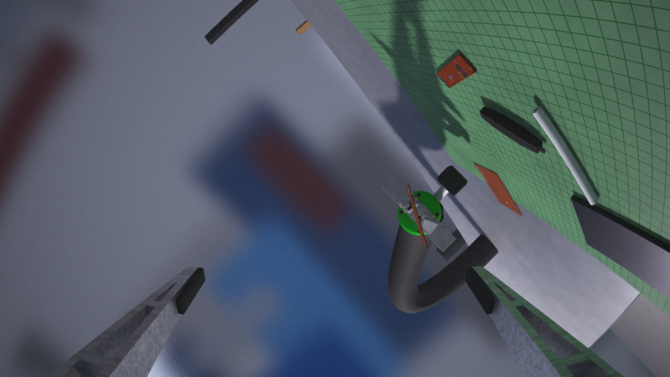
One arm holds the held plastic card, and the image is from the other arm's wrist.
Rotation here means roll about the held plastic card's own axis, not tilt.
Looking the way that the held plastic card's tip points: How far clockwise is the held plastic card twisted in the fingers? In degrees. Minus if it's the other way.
-27

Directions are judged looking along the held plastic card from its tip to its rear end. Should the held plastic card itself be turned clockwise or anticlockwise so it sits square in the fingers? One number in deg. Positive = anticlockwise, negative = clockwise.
27

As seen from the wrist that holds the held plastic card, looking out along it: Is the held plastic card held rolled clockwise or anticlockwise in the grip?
Anticlockwise
